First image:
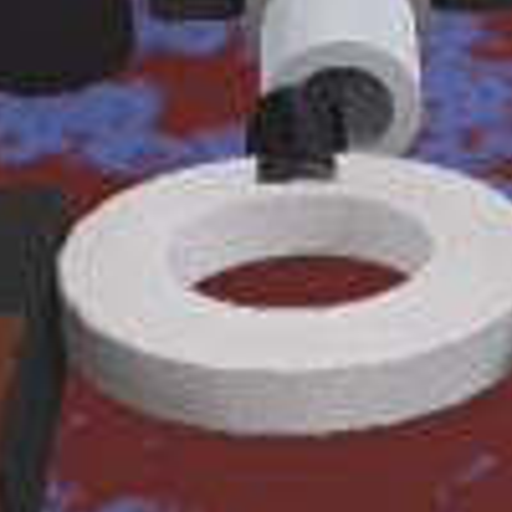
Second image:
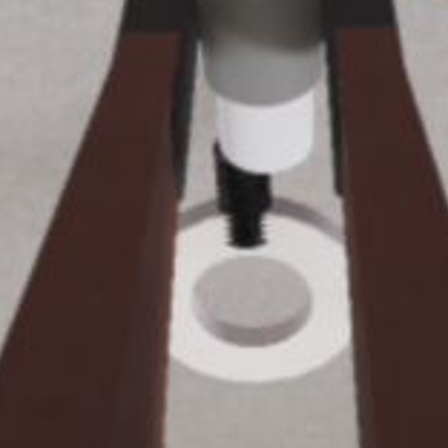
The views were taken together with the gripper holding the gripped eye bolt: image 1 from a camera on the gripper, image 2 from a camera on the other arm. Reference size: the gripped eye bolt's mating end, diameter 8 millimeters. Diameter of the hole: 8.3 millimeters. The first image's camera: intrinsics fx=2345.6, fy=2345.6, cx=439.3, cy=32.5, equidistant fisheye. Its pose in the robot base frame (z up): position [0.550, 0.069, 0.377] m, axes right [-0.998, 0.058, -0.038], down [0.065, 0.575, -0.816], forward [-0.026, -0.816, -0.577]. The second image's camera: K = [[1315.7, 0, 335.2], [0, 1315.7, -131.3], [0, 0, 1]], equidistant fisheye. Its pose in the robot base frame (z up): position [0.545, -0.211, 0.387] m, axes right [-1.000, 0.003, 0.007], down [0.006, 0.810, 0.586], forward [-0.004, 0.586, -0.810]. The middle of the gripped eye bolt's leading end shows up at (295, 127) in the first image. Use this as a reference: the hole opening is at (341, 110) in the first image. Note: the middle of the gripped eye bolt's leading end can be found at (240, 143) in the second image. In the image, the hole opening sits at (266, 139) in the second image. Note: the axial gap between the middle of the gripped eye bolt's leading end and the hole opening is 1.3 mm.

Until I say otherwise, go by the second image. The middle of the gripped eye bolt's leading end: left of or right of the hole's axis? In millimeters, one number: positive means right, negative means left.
-4
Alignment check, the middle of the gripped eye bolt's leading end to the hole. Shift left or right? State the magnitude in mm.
right, 4 mm
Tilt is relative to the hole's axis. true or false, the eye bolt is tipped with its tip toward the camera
false
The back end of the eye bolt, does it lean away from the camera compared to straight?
No
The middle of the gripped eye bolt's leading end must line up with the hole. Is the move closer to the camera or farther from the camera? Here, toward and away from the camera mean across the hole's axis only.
closer
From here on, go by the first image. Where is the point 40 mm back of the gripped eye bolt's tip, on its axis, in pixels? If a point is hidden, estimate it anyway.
(303, 375)
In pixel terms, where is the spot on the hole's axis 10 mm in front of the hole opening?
(344, 183)
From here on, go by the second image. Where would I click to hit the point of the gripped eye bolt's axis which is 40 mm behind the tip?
(257, 357)
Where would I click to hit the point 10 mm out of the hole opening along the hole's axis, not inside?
(269, 189)
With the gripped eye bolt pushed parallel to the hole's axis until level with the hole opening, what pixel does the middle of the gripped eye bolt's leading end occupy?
(239, 136)
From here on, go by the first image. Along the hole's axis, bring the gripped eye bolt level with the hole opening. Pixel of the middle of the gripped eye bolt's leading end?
(295, 118)
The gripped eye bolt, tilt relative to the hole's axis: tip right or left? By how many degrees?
left, 1 degree
